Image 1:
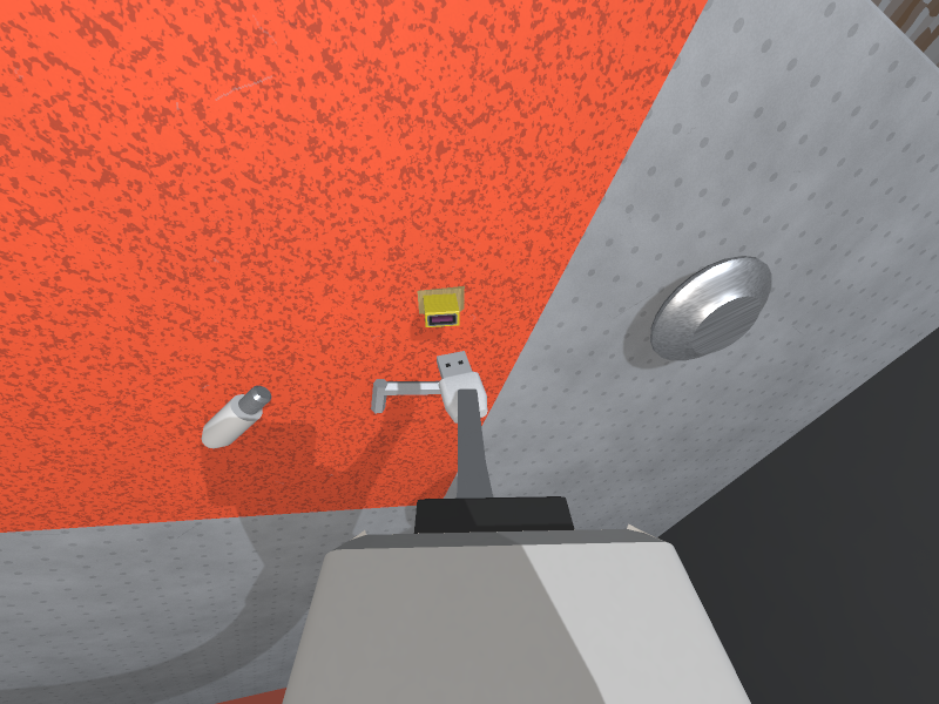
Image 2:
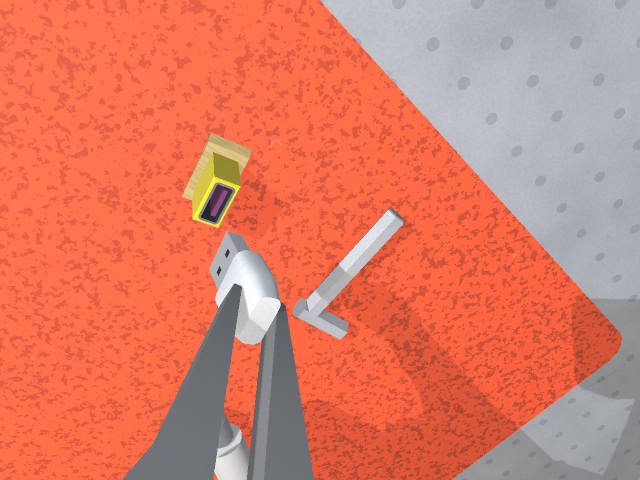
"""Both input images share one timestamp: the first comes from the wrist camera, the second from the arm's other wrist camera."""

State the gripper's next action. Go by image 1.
Swing the held connector's back end 8 deg left and 11 deg toward the camera, pivoting on its tip. Move the held connector 1.0 mm left and 1.3 mm toward the camera. Then slide it straight in.
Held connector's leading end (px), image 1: [450, 356]
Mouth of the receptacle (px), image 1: [442, 319]
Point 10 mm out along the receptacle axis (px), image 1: [444, 333]
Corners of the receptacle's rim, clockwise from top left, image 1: [428, 316], [455, 314], [455, 323], [429, 325]
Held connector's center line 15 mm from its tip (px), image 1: [460, 385]
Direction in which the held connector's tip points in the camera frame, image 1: [-0.29, -0.76, 0.58]
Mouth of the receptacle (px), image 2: [216, 203]
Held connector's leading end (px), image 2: [225, 252]
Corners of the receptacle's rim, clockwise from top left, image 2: [217, 184], [233, 189], [215, 222], [200, 217]
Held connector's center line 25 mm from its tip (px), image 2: [254, 310]
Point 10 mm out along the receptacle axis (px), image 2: [217, 223]
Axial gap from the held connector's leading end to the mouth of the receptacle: 24.2 mm
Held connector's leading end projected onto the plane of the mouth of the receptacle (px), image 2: [221, 202]
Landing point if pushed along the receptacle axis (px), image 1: [445, 321]
